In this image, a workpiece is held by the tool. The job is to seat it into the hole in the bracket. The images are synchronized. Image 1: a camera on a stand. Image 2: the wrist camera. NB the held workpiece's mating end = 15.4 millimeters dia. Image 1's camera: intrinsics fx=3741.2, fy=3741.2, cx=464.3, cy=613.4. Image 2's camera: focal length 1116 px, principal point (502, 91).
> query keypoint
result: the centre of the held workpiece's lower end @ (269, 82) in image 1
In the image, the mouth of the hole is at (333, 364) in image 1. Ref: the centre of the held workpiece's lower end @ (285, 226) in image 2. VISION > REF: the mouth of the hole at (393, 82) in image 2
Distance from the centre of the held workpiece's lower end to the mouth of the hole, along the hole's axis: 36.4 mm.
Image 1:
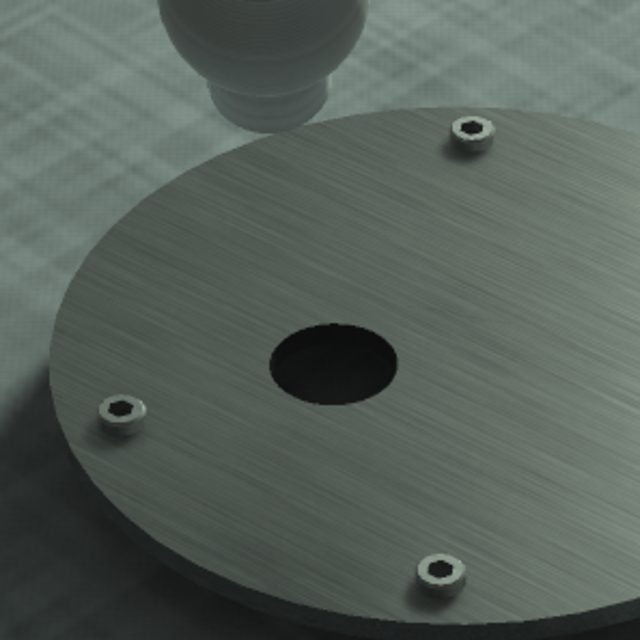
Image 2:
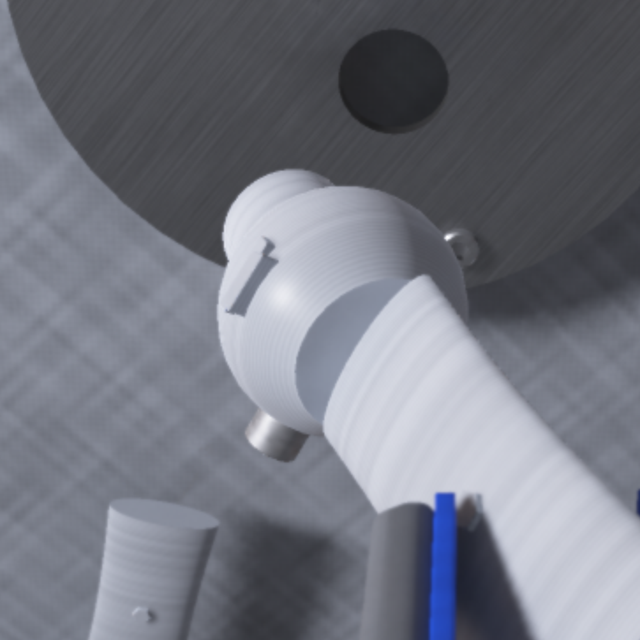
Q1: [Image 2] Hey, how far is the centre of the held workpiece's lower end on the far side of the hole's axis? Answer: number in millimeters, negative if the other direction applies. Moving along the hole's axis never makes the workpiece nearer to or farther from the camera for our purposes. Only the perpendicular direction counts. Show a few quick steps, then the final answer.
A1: Image 2: tip at (285, 226), hole at (393, 82)
Image 1: tip at (269, 82), hole at (333, 364)
Let g be the gap along the axis, d the offset away from image 2's camera, and s the offset to the right in image 2
s ≈ -8.7 mm
In image 2 it looks 19.6 mm out along the axis: 0.3 g + 0.95 d + 0.08 s = 19.6
In image 1 it looks 35.1 mm out along the axis: 0.77 g + 0.17 d - 0.61 s = 35.1
Solving: g = 36.5 mm, d = 9.8 mm
Answer: +9.8
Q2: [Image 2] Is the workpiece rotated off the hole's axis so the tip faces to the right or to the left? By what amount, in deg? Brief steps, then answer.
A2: Tip at (285, 226)
50 mm back along its center line: (453, 461)
If it were straight, that would be at (189, 494)
The difference has a component of 247.1 px to the right
At about 12.4 px/mm, that's 247.1 / 12.4 = 19.9 mm
Its back end leans asin(19.9 / 50) = 23° that way, so its tip points to the left
Answer: left, 23°
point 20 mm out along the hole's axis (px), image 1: (330, 240)
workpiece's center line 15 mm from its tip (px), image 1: (265, 19)
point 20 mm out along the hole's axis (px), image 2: (385, 127)
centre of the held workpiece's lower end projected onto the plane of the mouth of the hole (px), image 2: (321, 125)
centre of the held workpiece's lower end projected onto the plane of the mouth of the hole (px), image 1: (278, 312)
